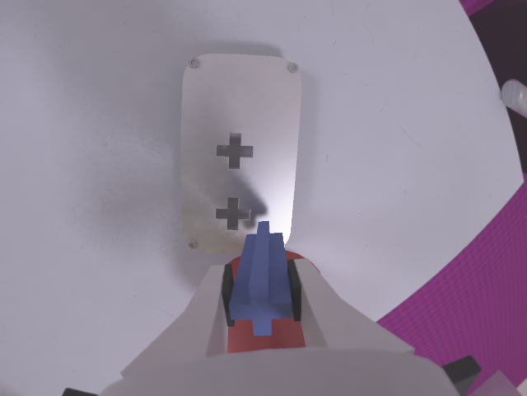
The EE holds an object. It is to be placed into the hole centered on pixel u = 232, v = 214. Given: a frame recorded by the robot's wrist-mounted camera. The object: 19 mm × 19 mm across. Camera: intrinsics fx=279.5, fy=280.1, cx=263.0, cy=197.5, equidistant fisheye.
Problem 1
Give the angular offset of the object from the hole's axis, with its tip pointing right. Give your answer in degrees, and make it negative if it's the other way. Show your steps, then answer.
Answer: Tip at [264, 238]
50 mm back along its center line: [262, 284]
If it were straight, that would be at [279, 294]
The difference has a component of 15.8 px left
At about 2.73 px/mm, that's 15.8 / 2.73 = 5.8 mm
Its back end leans asin(5.8 / 50) = 7° that way, so its tip points right
Answer: 7

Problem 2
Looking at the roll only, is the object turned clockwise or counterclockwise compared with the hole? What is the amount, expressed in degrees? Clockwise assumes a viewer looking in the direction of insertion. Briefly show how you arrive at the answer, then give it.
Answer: Across its tip, its midline runs from [247, 239] to [282, 237]
Matched to the hole, that would run from [247, 237] to [282, 239]
So it's rolled about 6° counterclockwise
Answer: 6° counterclockwise

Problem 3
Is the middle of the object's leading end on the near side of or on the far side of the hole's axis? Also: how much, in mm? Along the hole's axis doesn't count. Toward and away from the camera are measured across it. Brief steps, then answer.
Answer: Tip at [264, 238], hole at [232, 214]
Gap along the axis ≈ 14.9 mm
Pushed straight in, it lands at [262, 227]
Its miss has a component of 17.2 px to the far side
Scale that way ≈ 1.63 px/mm
Offset = 17.2 / 1.63 = 10.6 mm
Answer: 10.6 mm to the far side

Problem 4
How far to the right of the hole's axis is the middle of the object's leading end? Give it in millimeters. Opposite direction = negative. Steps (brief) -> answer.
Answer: Tip at [264, 238], hole at [232, 214]
Gap along the axis ≈ 14.9 mm
Pushed straight in, it lands at [262, 227]
Its miss has a component of 27.1 px right
Scale that way ≈ 1.75 px/mm
Offset = 27.1 / 1.75 = 15.5 mm
Answer: 15.5

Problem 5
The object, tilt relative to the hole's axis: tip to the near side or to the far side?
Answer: far side

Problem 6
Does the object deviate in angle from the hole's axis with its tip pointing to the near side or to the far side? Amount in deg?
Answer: 6° to the far side

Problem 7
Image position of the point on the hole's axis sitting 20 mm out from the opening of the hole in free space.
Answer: [232, 228]

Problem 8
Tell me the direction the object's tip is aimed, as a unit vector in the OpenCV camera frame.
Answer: [0.02, -0.19, 0.98]
